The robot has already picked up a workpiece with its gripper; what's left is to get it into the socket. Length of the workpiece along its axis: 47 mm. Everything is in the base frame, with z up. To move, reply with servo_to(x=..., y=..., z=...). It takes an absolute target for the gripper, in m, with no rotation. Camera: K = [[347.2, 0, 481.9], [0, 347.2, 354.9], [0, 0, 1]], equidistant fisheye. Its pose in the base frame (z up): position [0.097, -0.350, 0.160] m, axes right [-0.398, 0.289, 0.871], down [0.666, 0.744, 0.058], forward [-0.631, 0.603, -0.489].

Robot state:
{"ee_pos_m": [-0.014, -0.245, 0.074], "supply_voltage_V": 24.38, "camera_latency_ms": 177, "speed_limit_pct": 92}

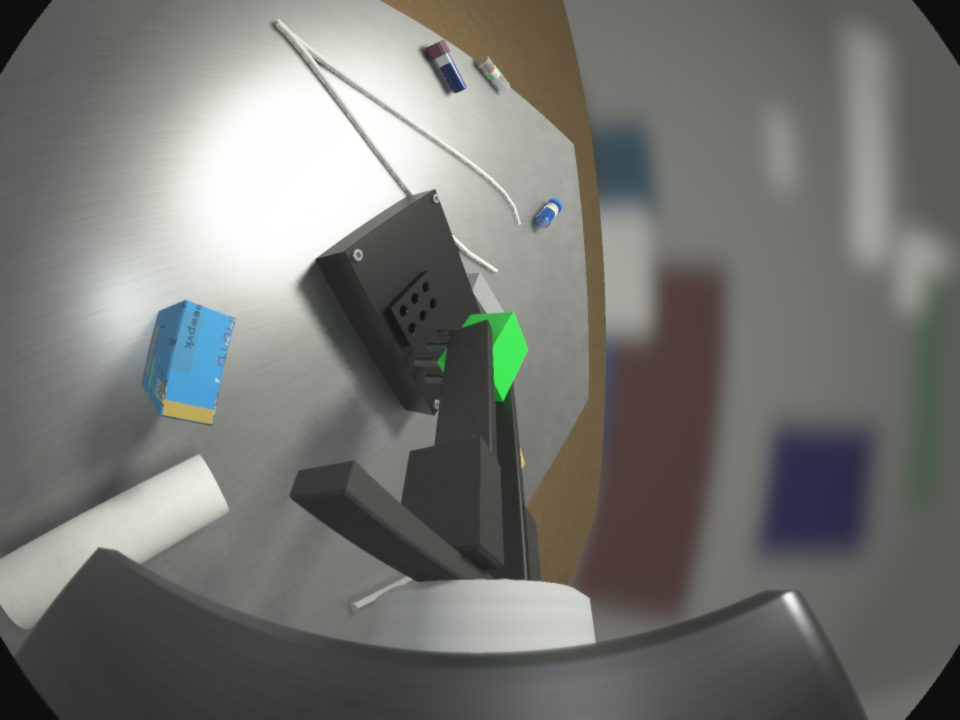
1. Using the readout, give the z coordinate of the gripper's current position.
0.074 m
